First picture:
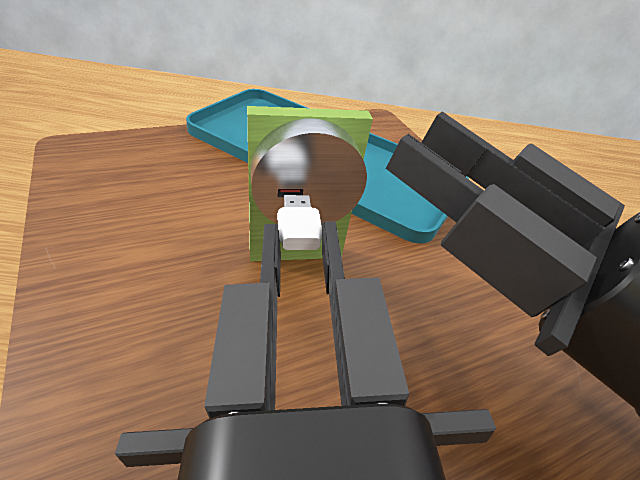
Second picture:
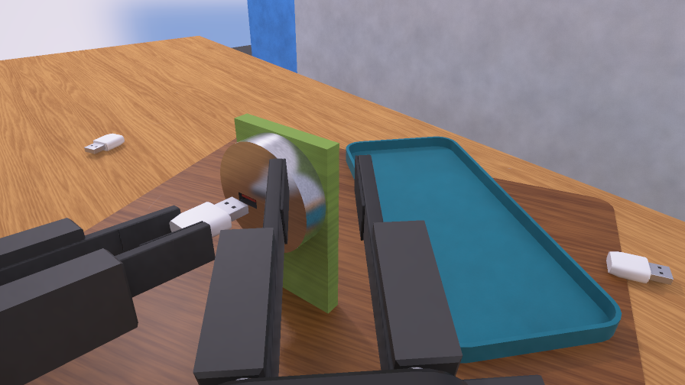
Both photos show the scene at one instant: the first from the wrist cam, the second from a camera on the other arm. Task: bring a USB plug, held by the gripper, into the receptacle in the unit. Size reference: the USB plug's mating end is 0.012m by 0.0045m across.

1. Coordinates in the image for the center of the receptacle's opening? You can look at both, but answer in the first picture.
[290, 193]
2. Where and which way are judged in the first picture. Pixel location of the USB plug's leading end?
[296, 198]
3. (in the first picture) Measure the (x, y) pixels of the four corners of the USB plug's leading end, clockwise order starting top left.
[284, 194], [309, 195], [308, 202], [283, 202]
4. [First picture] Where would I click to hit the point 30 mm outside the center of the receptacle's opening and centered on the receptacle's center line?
[297, 234]
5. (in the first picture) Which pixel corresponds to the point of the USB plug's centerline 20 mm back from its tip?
[299, 225]
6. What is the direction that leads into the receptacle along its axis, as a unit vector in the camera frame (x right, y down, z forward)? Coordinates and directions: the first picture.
[-0.16, -0.71, 0.68]
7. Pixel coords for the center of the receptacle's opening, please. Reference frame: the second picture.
[247, 200]
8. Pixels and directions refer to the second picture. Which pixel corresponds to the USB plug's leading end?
[240, 204]
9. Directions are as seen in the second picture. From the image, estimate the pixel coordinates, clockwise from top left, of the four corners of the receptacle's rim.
[238, 191], [256, 200], [257, 209], [239, 200]
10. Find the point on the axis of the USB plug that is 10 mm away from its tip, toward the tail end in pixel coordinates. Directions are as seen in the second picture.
[223, 213]
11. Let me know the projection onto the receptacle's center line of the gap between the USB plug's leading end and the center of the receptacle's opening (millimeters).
6.2
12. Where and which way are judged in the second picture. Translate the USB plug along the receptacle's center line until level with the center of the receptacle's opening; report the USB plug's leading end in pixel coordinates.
[250, 199]
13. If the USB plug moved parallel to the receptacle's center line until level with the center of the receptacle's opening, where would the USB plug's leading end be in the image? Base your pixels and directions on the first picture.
[294, 191]
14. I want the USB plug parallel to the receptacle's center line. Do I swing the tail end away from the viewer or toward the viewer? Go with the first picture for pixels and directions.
away
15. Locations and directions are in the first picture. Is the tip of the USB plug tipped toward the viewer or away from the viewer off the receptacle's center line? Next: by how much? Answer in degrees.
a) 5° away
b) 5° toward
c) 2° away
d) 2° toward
c
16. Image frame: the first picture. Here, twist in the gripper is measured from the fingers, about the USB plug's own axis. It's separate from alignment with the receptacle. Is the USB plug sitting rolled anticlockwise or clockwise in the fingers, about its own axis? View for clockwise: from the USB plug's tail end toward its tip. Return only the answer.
clockwise
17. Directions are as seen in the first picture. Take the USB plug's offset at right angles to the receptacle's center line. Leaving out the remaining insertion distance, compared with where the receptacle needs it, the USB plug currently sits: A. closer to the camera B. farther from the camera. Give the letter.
A
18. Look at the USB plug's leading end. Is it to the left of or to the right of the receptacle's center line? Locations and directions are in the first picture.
right
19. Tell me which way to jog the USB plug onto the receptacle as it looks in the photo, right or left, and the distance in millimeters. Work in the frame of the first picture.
Left, 2.4 millimeters
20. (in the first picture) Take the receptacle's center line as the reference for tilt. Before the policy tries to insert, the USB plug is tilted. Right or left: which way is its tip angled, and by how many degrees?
Right, 3 degrees
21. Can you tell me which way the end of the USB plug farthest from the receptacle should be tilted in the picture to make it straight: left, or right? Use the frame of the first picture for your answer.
Right
